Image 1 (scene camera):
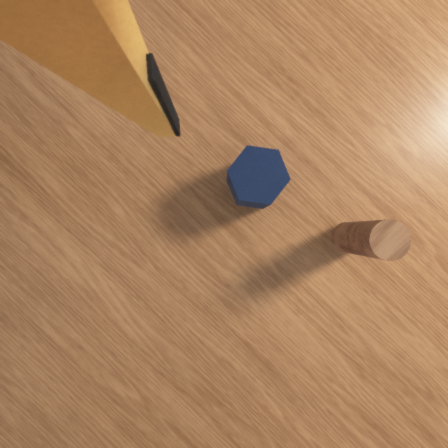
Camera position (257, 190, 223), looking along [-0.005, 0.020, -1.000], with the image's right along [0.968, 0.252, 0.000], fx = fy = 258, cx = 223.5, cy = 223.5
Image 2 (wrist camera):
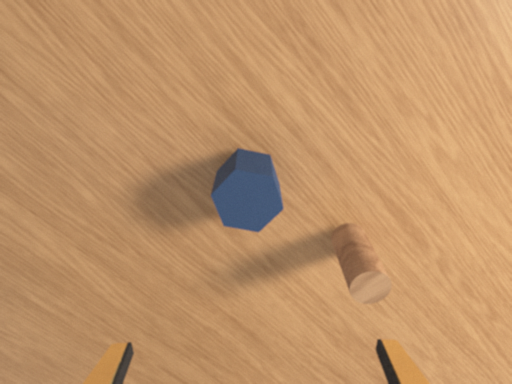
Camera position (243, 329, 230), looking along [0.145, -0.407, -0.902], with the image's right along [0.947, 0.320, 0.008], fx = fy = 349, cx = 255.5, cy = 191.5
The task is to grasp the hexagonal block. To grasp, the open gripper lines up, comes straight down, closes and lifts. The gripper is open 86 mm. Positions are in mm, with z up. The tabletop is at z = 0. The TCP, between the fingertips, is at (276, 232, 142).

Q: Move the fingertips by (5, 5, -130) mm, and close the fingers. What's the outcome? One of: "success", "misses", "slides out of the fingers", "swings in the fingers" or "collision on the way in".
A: success

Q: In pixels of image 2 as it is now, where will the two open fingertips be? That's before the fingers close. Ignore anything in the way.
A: (200, 185) and (326, 184)

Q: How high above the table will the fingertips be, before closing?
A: 12 mm
